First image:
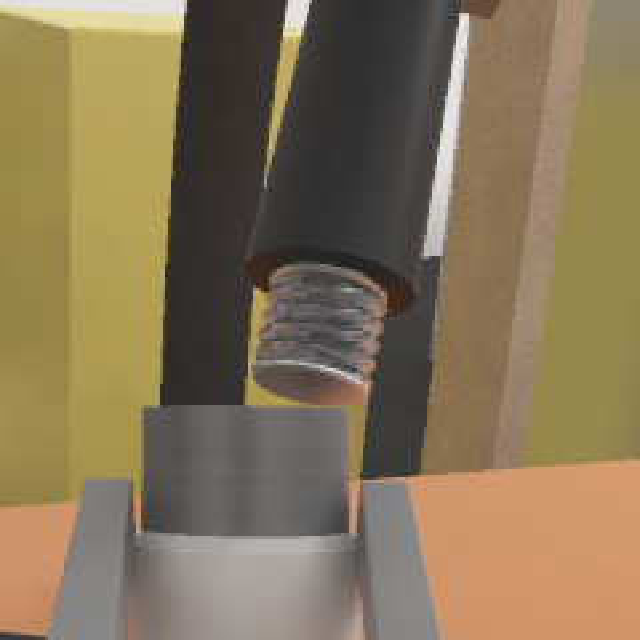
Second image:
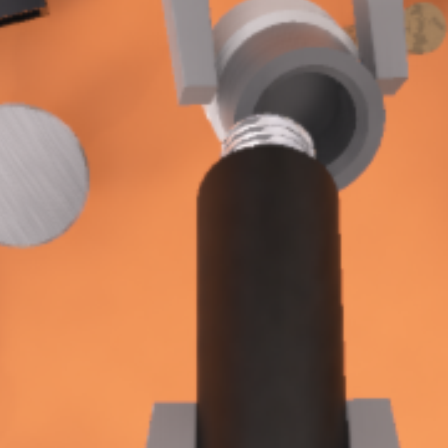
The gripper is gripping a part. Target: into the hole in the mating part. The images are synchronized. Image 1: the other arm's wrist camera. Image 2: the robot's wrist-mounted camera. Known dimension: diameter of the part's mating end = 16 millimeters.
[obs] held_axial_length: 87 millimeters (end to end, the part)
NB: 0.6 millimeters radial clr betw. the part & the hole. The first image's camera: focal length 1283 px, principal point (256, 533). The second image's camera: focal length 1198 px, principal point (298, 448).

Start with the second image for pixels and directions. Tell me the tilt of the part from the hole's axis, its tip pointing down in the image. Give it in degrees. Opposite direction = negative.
-14
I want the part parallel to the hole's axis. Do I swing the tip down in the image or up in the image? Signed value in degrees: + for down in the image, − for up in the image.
14
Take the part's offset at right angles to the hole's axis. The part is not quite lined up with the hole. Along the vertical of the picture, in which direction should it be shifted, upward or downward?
Upward
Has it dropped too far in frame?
Yes
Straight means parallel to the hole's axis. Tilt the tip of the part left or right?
Left
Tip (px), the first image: (309, 388)
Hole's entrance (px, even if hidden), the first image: (247, 408)
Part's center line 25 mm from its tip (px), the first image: (345, 209)
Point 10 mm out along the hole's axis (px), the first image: (248, 328)
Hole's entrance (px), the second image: (310, 126)
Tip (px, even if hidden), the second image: (267, 152)
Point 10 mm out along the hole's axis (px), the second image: (324, 147)
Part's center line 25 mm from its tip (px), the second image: (268, 247)
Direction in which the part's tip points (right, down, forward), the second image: [-0.03, -0.75, 0.67]
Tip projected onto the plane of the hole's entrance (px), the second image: (263, 146)
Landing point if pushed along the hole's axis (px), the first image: (308, 410)
